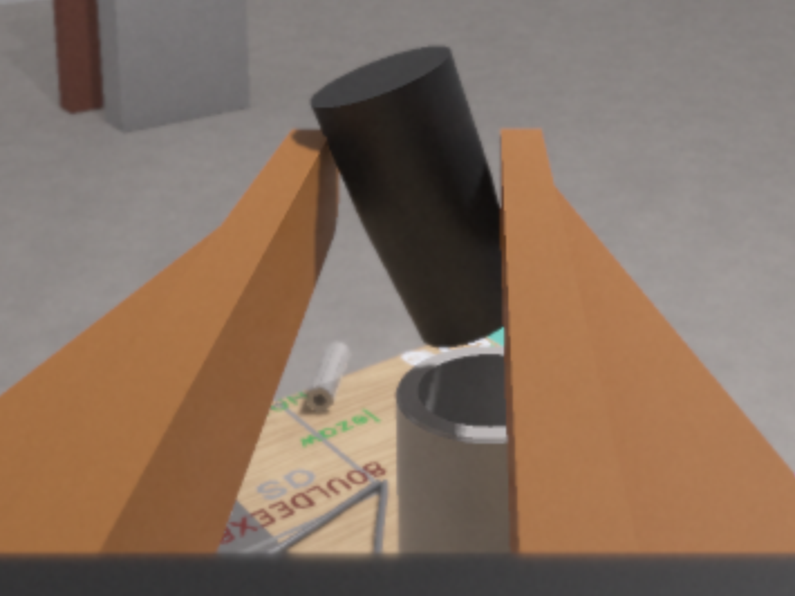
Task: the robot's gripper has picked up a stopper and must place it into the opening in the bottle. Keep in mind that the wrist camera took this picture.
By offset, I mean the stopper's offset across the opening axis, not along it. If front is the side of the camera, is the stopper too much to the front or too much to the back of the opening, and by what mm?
Too much to the back, 2.7 mm.

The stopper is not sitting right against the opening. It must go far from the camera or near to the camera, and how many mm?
Near to the camera, by 2.7 mm.

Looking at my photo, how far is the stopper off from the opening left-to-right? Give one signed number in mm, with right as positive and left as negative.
-2.0 mm

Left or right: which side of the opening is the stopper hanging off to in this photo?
left

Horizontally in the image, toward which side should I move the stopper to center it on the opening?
The right.

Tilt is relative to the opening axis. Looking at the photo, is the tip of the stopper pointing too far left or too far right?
It's pointing too far right.

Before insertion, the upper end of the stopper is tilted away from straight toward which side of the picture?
Left

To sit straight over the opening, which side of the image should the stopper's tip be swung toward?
Left
